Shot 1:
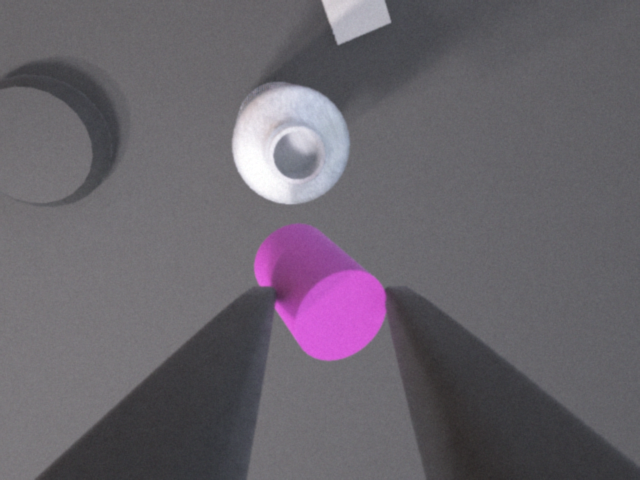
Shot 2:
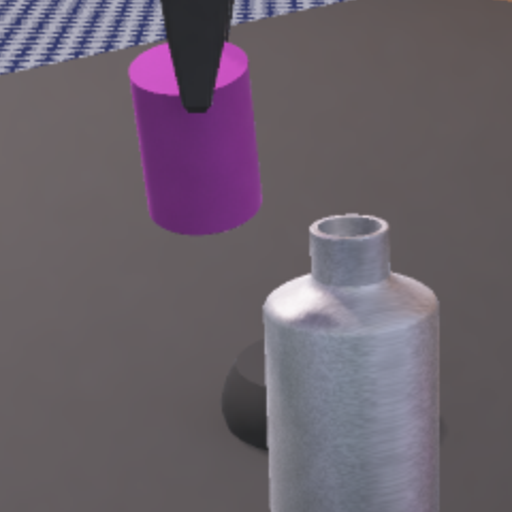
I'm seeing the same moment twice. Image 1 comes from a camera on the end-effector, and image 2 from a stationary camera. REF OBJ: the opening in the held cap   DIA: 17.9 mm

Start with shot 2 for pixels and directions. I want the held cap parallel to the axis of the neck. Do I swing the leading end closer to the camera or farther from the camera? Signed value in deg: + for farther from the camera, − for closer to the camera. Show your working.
If it were straight, the held cap would be seen about 73° from end-on
It's seen about 58° from end-on
Its rear end leans 73 - 58 = 15° closer to the camera, so its leading end points farther from the camera
Answer: -15
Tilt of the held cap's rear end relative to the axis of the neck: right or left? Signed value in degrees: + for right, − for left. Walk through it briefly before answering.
Leading end at (205, 204)
20 mm back along its center line: (195, 118)
If it were straight, that would be at (201, 108)
The difference has a component of 5.7 px left
At about 5.14 px/mm, that's 5.7 / 5.14 = 1.1 mm
Its rear end leans asin(1.1 / 20) = 3° that way, so its leading end points right
Answer: -3
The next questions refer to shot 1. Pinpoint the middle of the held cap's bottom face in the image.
(293, 261)
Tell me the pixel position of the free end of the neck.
(297, 155)
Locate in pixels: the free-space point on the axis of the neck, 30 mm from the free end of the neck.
(311, 178)
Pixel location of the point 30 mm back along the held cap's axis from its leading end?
(339, 313)
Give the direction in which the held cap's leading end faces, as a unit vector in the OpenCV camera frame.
[-0.39, -0.35, 0.85]
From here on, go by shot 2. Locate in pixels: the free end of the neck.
(349, 226)
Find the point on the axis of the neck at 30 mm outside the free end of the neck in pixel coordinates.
(346, 81)
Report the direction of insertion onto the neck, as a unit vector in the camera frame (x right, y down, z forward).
[0.01, 0.96, 0.27]
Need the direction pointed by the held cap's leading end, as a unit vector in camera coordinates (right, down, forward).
[0.04, 0.86, 0.51]
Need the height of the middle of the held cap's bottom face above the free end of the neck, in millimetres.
4.9 mm
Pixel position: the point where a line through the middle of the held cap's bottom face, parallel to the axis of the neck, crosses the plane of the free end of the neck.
(206, 227)
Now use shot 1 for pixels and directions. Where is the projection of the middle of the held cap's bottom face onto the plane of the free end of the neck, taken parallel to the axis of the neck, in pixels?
(291, 255)
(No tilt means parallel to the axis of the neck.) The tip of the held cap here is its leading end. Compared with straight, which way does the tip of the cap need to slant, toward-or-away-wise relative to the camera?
Away from the camera
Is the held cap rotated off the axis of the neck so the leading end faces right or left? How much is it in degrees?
Left, 14°
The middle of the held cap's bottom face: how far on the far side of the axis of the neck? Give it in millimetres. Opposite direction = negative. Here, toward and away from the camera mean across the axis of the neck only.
+26.8
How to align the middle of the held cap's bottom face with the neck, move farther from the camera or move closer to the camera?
Closer
